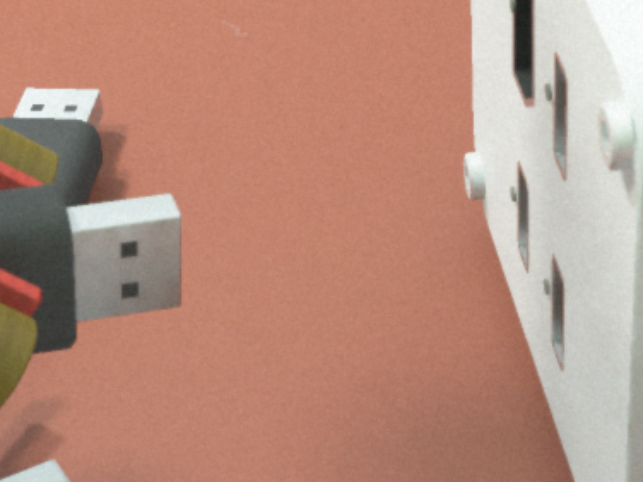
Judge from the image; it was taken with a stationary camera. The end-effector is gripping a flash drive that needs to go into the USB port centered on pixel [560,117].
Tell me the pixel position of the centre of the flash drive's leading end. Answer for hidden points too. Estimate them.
[176, 250]

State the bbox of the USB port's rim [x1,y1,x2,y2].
[555, 56, 566, 176]

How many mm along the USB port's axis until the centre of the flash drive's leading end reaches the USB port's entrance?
44.1 mm

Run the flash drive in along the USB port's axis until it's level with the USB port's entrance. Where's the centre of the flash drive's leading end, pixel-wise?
[586, 195]

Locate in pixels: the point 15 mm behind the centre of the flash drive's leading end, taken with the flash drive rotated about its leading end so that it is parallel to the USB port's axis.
[37, 269]

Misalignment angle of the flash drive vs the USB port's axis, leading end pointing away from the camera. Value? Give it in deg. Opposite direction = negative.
11

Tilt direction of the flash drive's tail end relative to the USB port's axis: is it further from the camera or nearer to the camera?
nearer

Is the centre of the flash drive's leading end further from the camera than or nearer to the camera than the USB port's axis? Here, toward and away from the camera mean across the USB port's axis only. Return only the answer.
nearer

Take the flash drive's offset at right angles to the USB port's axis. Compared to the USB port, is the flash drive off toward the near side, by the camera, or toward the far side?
Toward the near side, 9.1 mm.

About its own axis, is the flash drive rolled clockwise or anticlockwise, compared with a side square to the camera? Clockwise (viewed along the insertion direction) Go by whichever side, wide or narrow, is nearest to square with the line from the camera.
clockwise

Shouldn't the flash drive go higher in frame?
Yes
